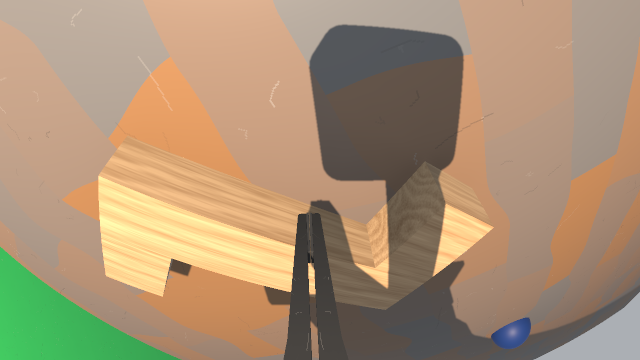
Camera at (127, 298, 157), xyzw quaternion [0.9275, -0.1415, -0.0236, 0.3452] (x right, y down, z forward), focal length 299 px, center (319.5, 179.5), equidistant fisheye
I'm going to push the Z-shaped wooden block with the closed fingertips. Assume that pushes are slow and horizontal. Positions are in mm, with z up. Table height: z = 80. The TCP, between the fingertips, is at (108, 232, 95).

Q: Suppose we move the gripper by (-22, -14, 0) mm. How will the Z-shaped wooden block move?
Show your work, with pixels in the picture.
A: The push goes from (309, 218) to (262, 256).
In the picture, it goes mostly left.
The center of mass is at (273, 242). Projected to the push's height, it's at (272, 253).
The push's line passes through the center of mass.
Pushing left, through the center of mass, slides it with almost no turn.
Answer: It slides along with almost no turn.

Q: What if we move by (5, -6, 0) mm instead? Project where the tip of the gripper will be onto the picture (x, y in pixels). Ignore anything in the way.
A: (329, 226)

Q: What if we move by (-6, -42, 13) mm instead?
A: (328, 313)
